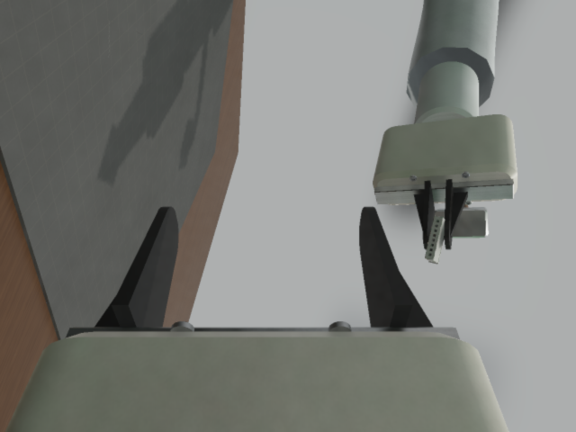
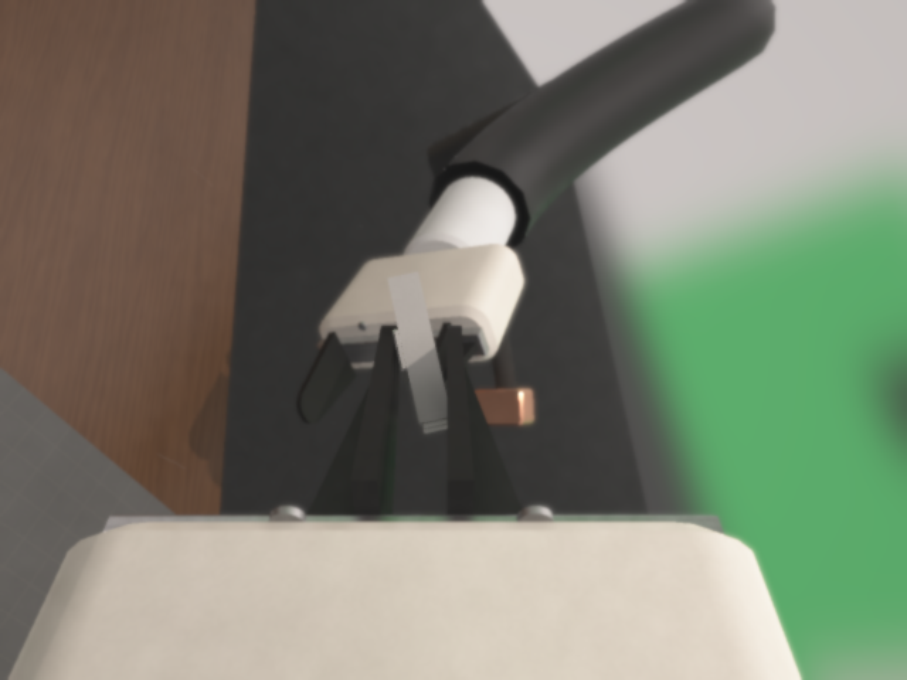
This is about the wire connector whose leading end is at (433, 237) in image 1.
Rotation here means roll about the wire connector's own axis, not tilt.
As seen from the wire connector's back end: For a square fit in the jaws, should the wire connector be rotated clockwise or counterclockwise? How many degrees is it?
clockwise, 13°
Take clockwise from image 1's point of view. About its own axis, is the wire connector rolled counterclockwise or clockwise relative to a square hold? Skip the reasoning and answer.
clockwise
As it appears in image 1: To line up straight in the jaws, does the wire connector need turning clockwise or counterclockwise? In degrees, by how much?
counterclockwise, 13°
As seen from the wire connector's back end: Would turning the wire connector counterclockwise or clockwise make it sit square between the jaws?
clockwise
